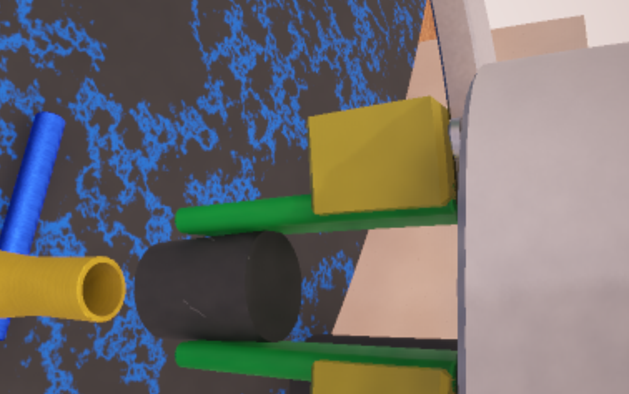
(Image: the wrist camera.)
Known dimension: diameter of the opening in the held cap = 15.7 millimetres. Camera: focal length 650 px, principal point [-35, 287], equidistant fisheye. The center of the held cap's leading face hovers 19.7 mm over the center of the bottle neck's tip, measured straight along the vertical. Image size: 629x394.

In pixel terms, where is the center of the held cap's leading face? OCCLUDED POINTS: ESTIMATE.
[166, 290]

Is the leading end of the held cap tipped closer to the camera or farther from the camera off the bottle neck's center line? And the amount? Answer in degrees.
1 degree closer

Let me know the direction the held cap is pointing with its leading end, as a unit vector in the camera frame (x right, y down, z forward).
[-0.51, 0.04, 0.86]

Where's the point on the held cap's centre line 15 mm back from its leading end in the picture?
[225, 288]

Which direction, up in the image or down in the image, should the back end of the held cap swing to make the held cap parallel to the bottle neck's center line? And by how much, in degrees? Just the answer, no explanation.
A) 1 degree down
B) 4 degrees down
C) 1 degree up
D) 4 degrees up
B

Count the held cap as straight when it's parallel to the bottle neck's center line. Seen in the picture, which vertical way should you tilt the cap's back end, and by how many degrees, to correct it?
Down, 4°

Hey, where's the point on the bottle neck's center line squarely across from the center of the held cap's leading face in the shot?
[167, 292]

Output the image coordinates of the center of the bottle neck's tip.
[102, 289]

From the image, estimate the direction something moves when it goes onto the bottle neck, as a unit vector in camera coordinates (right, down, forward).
[-0.50, -0.03, 0.87]

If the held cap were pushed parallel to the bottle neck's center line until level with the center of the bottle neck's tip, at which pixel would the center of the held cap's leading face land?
[101, 287]

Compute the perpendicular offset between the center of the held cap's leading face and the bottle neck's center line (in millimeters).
0

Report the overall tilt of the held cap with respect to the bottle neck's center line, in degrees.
4
